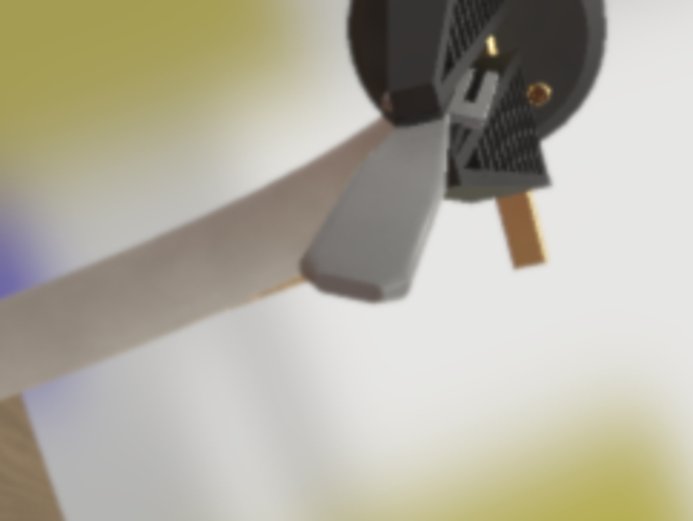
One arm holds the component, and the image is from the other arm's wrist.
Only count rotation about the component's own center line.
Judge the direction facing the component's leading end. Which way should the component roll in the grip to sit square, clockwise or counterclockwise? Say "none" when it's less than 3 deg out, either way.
counterclockwise

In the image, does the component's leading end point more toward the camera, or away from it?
toward
